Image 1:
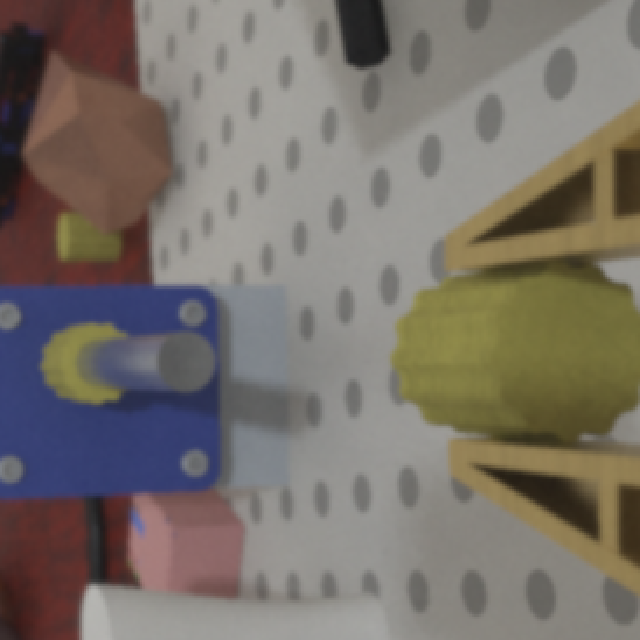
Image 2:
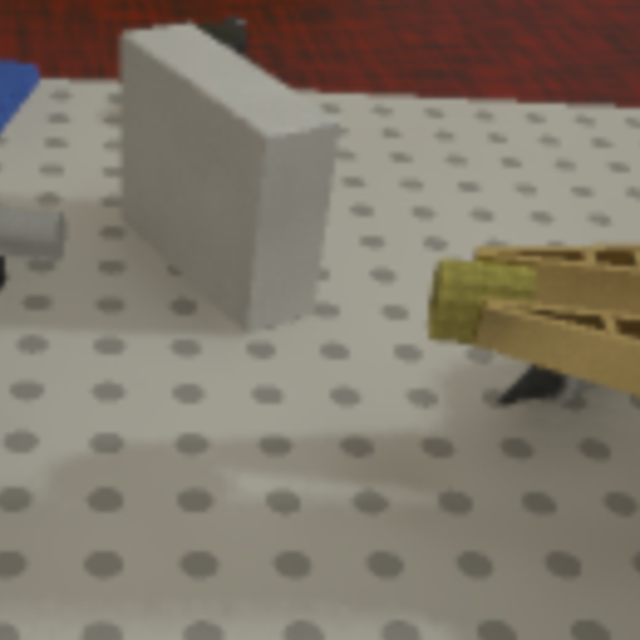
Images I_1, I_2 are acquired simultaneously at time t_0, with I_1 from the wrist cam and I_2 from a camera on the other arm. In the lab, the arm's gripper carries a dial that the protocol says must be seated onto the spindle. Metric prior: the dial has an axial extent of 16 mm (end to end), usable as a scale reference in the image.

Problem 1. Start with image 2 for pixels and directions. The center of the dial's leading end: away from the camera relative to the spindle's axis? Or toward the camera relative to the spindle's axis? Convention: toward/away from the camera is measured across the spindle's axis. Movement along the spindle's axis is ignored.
Away
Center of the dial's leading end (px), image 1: (464, 353)
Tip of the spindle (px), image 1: (186, 361)
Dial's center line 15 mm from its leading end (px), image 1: (567, 351)
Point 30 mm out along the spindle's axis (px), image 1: (270, 360)
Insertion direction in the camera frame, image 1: [-0.18, -0.01, 0.98]
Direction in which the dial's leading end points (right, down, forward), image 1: [-0.18, -0.01, 0.98]
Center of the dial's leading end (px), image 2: (434, 299)
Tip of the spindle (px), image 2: (60, 236)
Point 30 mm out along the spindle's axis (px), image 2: (236, 256)
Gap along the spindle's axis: 0.064 m
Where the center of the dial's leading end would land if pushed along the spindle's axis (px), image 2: (61, 257)
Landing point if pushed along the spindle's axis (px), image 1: (214, 359)
